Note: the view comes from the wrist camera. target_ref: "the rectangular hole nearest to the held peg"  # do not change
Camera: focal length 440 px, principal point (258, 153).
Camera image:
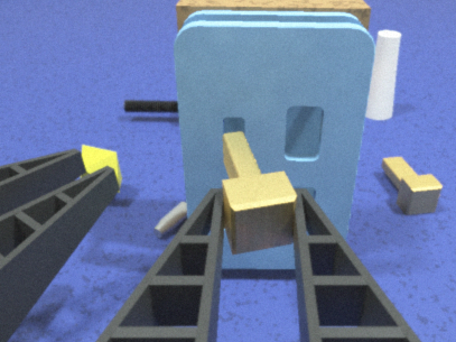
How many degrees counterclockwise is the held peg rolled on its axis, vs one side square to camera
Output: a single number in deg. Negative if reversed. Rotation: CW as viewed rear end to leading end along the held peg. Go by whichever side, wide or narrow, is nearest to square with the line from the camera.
-16
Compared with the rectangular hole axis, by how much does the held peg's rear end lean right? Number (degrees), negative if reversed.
15
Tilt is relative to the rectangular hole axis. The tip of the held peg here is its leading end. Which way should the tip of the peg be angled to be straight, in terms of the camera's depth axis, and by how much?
Away from the camera, 2°
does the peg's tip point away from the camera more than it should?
no
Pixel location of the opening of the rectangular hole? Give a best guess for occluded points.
(234, 133)
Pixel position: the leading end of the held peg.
(233, 147)
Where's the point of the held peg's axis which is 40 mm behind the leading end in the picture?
(262, 224)
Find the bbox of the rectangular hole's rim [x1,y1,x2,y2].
[223, 117, 244, 149]
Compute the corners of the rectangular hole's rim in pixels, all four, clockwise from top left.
(223, 117), (244, 117), (244, 149), (223, 149)
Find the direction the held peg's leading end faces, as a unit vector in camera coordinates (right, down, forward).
[-0.25, -0.54, 0.80]
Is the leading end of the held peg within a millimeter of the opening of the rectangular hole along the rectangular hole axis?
No
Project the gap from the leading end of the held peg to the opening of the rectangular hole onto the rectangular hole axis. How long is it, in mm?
9.8 mm
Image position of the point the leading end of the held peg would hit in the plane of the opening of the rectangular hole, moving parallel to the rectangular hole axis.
(234, 133)
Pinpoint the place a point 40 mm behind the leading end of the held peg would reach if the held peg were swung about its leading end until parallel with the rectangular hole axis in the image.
(225, 220)
